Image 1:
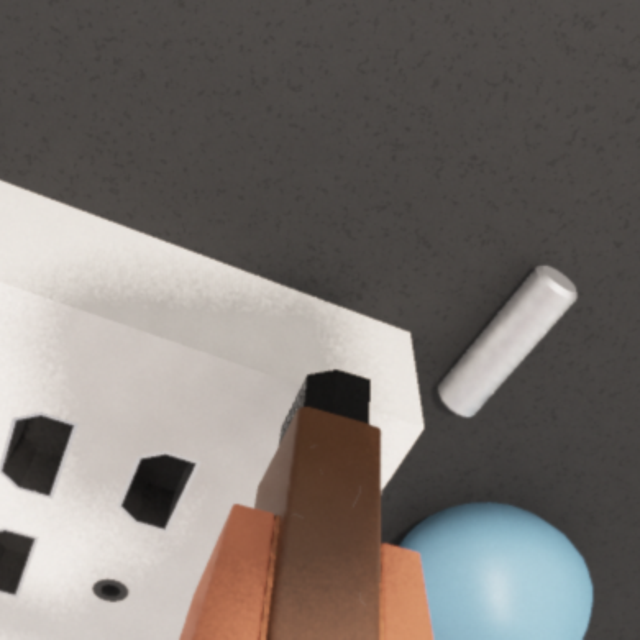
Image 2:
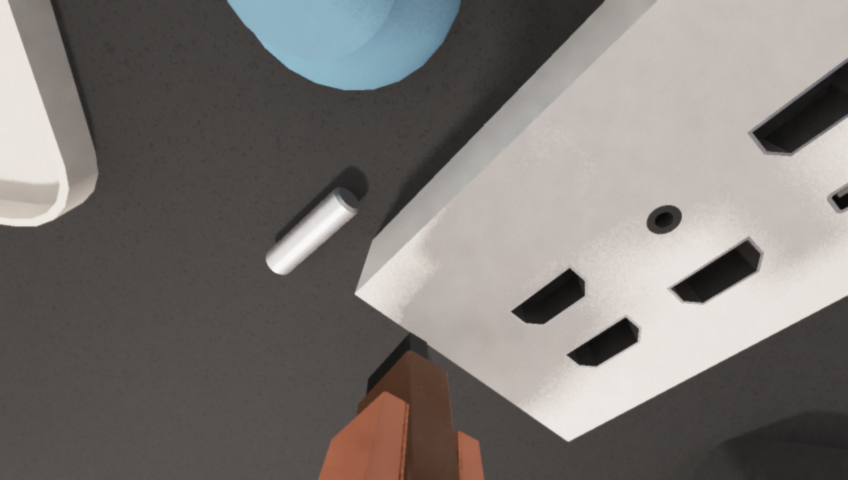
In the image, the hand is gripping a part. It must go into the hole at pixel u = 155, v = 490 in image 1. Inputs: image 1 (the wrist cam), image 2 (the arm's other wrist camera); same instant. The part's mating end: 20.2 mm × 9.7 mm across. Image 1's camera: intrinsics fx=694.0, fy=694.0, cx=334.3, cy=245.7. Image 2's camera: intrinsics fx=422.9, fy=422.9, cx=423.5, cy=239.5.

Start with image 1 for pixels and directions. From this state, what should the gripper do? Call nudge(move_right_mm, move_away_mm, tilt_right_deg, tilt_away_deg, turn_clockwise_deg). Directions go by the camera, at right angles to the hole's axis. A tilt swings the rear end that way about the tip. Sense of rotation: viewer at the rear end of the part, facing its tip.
nudge(-26.6, 35.5, 1, -9, 4)
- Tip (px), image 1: x=321, y=407
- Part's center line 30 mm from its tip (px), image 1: x=304, y=587
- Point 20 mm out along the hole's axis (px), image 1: x=128, y=582
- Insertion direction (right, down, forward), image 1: [0.01, -0.49, 0.87]
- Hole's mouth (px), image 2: x=551, y=300
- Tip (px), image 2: x=402, y=363
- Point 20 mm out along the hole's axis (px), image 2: x=567, y=355
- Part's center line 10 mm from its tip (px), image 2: x=401, y=388
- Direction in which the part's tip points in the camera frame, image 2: [-0.03, -0.40, 0.91]
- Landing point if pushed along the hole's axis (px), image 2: x=405, y=341
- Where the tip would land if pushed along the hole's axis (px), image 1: x=322, y=374
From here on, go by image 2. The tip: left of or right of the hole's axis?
Left
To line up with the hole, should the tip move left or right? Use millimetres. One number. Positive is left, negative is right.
-42.1
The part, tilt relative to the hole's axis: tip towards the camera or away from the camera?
Away
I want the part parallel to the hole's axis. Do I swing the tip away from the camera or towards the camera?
Towards
